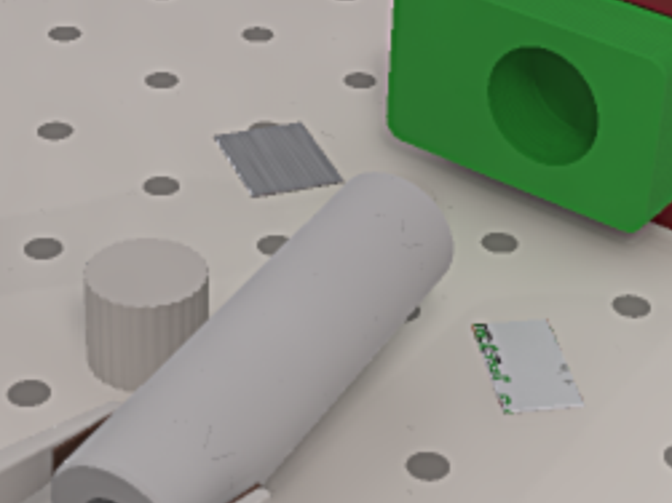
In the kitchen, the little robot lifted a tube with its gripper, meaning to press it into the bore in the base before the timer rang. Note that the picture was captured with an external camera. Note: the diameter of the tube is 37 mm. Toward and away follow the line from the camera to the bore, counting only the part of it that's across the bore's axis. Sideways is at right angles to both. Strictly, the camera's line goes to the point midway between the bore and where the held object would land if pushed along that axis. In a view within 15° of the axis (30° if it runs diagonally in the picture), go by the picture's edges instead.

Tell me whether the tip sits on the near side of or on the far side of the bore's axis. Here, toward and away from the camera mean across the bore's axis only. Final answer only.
Far side

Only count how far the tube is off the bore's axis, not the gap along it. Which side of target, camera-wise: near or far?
Far.

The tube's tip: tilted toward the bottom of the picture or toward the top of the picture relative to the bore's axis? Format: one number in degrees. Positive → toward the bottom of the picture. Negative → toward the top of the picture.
-7

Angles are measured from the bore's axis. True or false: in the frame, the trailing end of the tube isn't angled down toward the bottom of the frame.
False
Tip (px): (393, 230)
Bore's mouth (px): (542, 106)
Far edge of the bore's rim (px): (502, 135)
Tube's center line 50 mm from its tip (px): (298, 332)
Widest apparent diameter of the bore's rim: 129 px
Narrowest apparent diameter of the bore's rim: 99 px
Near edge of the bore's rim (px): (583, 76)
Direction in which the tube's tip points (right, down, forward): [0.45, -0.49, 0.74]
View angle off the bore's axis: 40 degrees
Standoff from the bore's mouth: 77.4 mm
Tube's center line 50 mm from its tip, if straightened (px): (280, 313)
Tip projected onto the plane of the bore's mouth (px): (540, 122)
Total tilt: 8 degrees
